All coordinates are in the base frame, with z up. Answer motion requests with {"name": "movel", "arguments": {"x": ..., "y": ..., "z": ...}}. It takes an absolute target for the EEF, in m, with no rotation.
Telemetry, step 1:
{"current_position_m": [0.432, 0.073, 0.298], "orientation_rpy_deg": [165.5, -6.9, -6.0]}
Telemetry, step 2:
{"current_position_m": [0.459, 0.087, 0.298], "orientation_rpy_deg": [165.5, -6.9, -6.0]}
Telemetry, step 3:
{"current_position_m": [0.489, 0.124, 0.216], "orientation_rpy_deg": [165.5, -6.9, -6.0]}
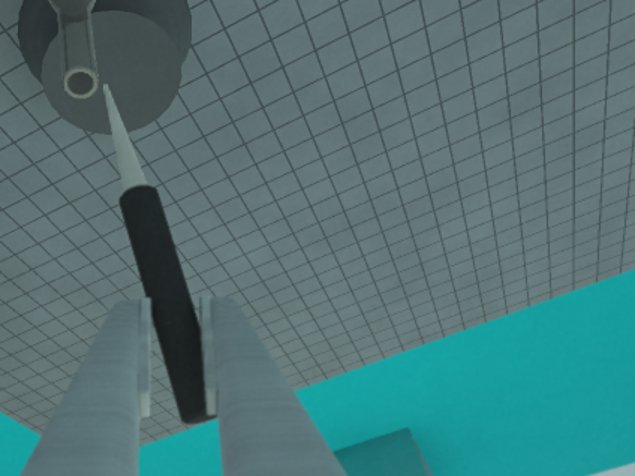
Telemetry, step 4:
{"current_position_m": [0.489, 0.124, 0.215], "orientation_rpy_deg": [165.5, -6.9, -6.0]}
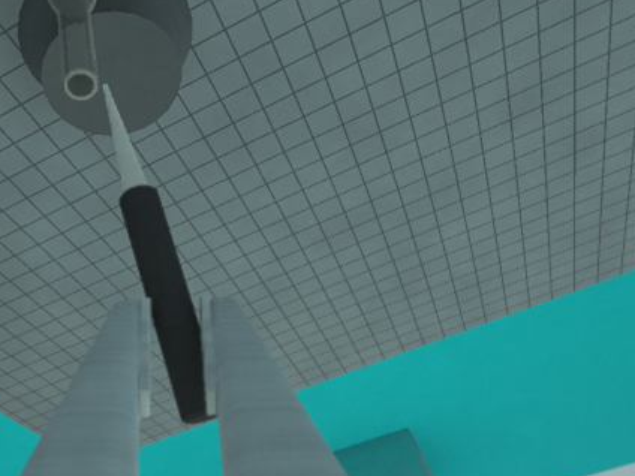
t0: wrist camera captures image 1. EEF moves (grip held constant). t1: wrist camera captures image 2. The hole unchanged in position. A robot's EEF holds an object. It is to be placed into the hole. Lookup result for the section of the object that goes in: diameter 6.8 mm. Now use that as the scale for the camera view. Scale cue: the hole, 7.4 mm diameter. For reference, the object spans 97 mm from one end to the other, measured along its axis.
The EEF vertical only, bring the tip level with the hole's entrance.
{"name": "movel", "arguments": {"x": 0.489, "y": 0.124, "z": 0.215}}
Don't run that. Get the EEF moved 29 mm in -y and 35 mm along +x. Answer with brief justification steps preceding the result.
Now at [0.489, 0.124, 0.215]
Move by [0.035, -0.029, 0.000]
x: 0.489 + 0.035 = 0.524
y: 0.124 - 0.029 = 0.095
z: 0.215 + 0.000 = 0.215
Answer: {"name": "movel", "arguments": {"x": 0.524, "y": 0.095, "z": 0.215}}
